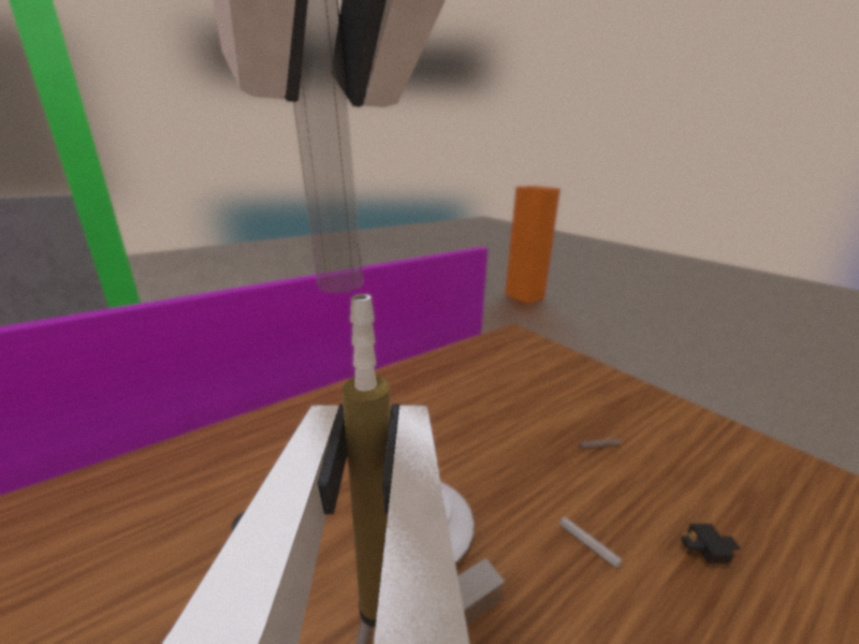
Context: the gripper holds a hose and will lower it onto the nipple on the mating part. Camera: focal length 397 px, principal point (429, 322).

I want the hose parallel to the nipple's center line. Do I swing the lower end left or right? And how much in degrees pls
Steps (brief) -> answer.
Lower end at (340, 286)
30 mm back along its center line: (321, 109)
If it were straight, that would be at (327, 110)
The difference has a component of 6.8 px left
At about 6.36 px/mm, that's 6.8 / 6.36 = 1.1 mm
Its top leans asin(1.1 / 30) = 2° that way, so its lower end points right
Final answer: left, 2°

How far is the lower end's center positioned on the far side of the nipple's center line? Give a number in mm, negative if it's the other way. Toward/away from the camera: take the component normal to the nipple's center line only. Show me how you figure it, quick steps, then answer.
Lower end at (340, 286), nipple at (361, 297)
Gap along the axis ≈ 1.9 mm
Pushed straight on, it lands at (341, 295)
Its miss has a component of 3.3 px away from the camera
Scale that way ≈ 1.76 px/mm
Offset = 3.3 / 1.76 = 1.9 mm
Final answer: 1.9

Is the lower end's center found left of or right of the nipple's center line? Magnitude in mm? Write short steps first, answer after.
Lower end at (340, 286), nipple at (361, 297)
Gap along the axis ≈ 1.9 mm
Pushed straight on, it lands at (341, 295)
Its miss has a component of 19.6 px left
Scale that way ≈ 5.27 px/mm
Offset = 19.6 / 5.27 = 3.7 mm
Final answer: left, 3.7 mm
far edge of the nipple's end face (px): (360, 294)
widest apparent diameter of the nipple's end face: 19 px
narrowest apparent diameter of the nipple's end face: 6 px
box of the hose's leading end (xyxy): [318, 279, 363, 293]
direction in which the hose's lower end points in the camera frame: [0.02, 0.92, 0.40]
